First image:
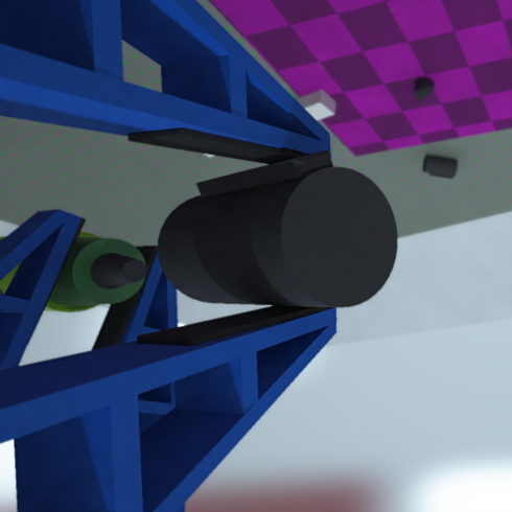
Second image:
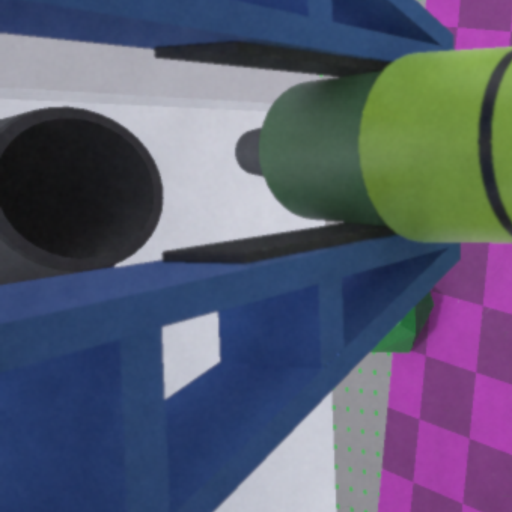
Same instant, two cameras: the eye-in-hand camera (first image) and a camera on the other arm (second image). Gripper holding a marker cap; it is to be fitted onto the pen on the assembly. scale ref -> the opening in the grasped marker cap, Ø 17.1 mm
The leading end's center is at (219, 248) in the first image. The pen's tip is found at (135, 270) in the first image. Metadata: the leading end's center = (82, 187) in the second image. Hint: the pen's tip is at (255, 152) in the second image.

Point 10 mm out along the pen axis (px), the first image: (165, 270)
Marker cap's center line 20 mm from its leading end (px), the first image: (282, 242)
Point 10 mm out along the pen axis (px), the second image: (181, 154)
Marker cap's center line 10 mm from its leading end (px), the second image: (18, 203)
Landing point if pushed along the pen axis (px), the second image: (279, 185)
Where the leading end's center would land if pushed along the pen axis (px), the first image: (122, 252)
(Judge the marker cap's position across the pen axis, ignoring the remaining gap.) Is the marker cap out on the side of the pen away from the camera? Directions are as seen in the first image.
No
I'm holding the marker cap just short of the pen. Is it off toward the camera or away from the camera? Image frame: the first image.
It's off toward the camera.
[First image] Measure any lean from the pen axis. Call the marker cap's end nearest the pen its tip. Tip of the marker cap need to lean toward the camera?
Yes
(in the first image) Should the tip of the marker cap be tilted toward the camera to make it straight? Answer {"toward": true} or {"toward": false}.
{"toward": true}
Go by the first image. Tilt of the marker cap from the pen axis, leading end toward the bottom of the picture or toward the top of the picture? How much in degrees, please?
1 degree down
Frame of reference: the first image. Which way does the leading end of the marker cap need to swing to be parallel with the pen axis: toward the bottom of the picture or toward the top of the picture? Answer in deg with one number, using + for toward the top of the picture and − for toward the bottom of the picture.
1
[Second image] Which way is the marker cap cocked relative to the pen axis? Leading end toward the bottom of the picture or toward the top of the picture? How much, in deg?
10 degrees up
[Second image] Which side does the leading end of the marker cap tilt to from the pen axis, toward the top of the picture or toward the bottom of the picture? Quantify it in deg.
10 degrees up
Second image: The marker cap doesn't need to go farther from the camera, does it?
No, it doesn't.
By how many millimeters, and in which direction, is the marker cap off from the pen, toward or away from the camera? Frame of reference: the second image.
3 mm away from the camera
